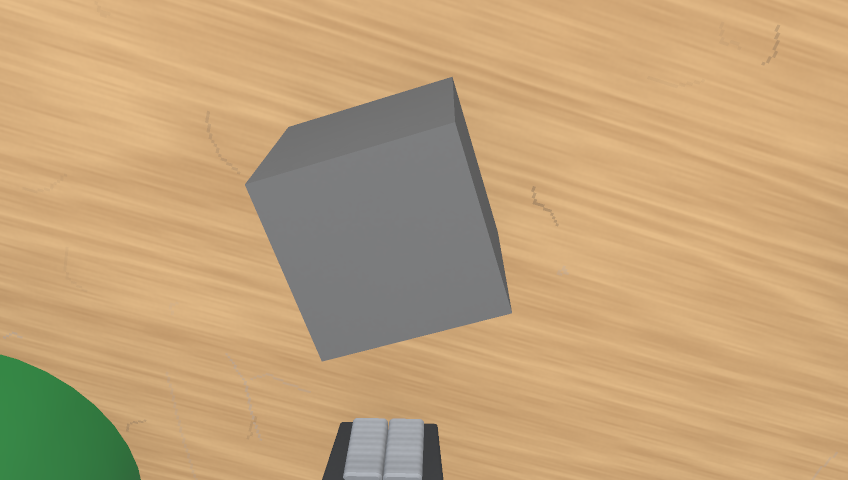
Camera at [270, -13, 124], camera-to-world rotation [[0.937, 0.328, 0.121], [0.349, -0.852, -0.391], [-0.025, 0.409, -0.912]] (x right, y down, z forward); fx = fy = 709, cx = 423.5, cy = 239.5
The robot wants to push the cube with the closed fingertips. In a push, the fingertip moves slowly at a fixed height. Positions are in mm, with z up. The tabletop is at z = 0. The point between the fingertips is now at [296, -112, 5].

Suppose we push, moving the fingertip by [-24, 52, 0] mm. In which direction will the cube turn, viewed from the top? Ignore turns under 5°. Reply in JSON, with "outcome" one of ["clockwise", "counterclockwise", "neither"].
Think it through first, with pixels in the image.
The push goes from [389, 450] to [357, 196].
In the image, it goes mostly up.
The center of mass is at [390, 211]. Projected to the push's height, it's at [394, 190].
The push's line passes left of the center of mass.
Pushing up, left of the center of mass, turns it clockwise.
Answer: {"outcome": "clockwise"}
